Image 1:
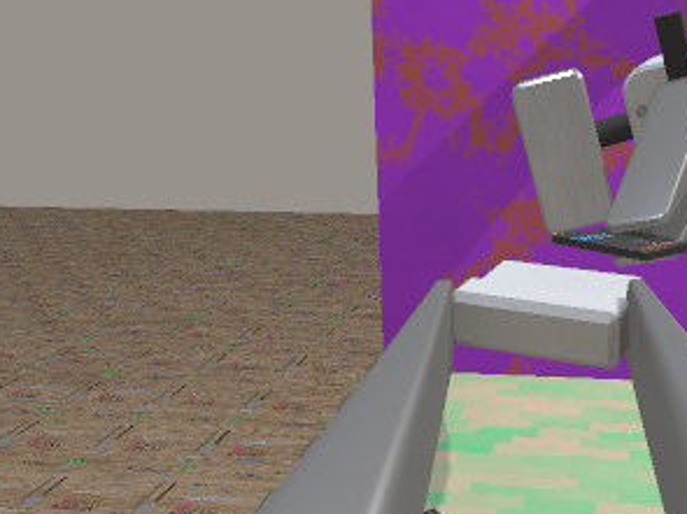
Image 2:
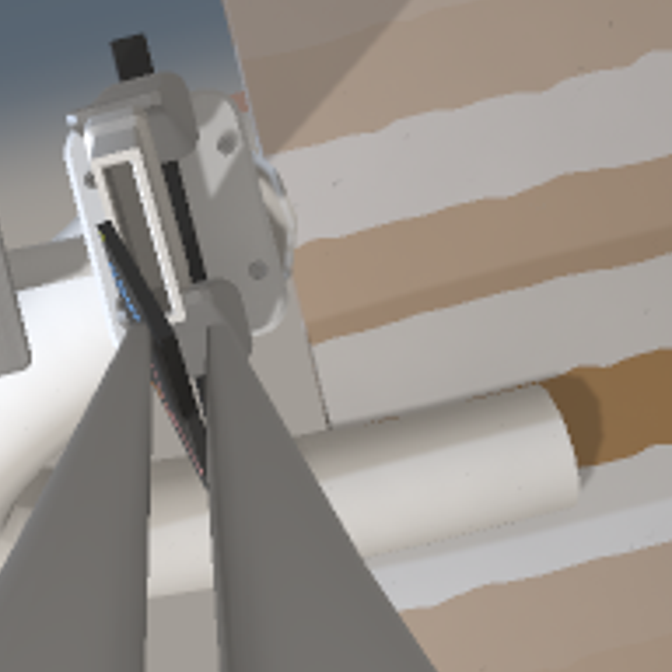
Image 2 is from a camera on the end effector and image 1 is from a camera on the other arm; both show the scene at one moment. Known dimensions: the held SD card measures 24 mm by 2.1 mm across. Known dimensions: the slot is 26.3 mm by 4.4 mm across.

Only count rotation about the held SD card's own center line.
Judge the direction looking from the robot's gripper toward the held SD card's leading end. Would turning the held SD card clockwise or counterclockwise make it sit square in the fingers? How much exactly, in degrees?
15 deg clockwise
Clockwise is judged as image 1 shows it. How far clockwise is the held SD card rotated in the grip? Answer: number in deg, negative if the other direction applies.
+15
